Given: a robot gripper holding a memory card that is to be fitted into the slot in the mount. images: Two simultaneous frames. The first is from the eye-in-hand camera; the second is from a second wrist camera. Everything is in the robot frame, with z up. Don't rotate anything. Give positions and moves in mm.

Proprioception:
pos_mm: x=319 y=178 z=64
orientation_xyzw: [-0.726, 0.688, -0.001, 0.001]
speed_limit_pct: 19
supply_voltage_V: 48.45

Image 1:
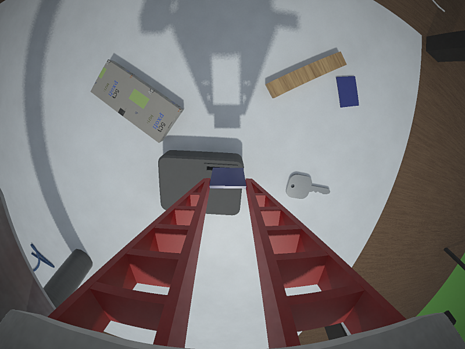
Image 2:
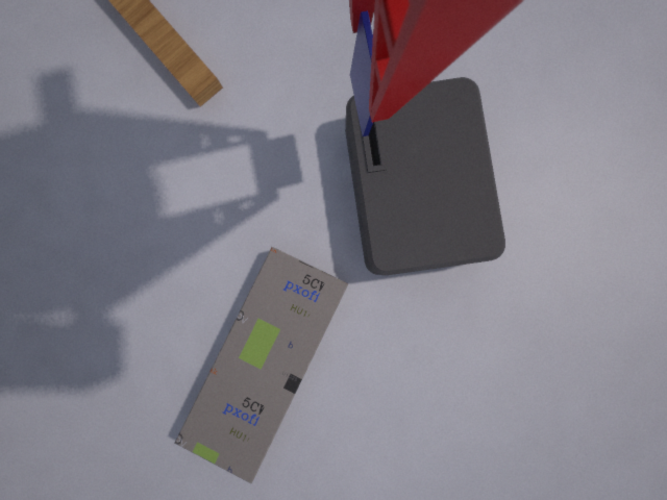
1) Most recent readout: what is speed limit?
19%

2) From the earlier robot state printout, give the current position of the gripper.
x=319 y=178 z=64
